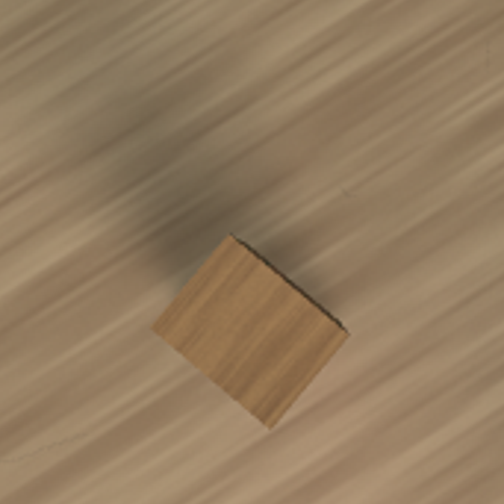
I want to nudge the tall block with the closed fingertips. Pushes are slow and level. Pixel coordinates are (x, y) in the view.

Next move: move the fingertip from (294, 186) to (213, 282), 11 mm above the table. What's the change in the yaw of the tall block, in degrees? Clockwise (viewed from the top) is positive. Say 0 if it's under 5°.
-40
